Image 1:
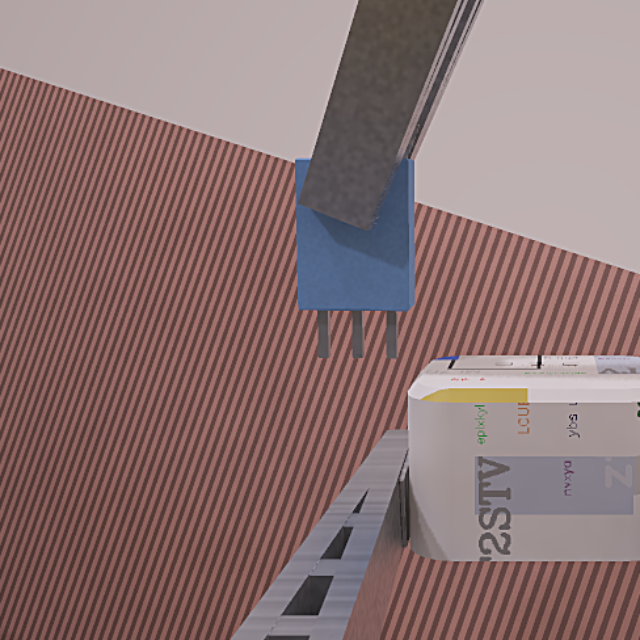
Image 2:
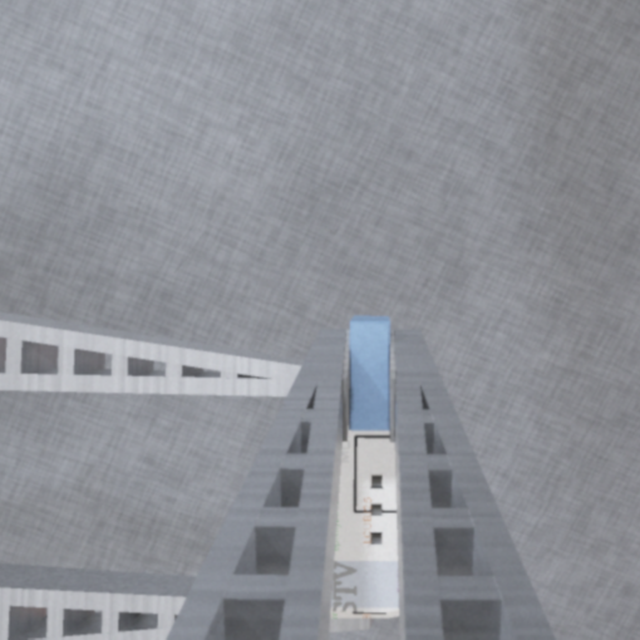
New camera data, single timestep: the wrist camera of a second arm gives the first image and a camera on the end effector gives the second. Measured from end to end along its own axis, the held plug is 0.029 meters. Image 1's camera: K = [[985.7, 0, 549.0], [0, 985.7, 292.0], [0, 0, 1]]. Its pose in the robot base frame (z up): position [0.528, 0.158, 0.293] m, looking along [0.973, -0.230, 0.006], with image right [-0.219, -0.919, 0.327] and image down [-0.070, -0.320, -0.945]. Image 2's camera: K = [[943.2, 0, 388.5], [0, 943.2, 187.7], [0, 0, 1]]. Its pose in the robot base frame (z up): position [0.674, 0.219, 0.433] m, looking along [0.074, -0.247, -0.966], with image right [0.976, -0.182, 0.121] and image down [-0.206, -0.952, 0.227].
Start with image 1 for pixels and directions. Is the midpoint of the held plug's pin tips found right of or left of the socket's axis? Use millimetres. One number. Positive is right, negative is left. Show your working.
Tip at (358, 357), socket at (537, 363)
Gap along the axis ≈ 1.2 mm
Pushed straight in, it lands at (358, 365)
Its miss has a component of 178.7 px left
Scale that way ≈ 6.68 px/mm
Offset = 178.7 / 6.68 = 26.8 mm
Final answer: -26.8

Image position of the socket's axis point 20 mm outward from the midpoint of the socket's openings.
(537, 231)

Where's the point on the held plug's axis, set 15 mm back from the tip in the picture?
(357, 257)

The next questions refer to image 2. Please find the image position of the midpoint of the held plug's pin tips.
(371, 359)

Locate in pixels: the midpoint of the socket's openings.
(376, 510)

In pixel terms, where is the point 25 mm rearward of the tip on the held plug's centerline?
(369, 373)

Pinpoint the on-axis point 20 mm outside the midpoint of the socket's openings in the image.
(376, 539)

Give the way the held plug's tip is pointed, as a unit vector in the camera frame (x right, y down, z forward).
[-0.01, 0.10, 1.00]

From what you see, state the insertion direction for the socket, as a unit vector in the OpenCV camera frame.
[-0.01, 0.11, 0.99]

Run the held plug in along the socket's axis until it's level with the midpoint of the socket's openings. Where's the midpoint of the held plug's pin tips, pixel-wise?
(371, 358)

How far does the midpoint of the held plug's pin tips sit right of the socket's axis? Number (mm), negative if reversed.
-0.9

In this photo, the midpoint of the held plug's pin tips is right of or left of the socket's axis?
Left
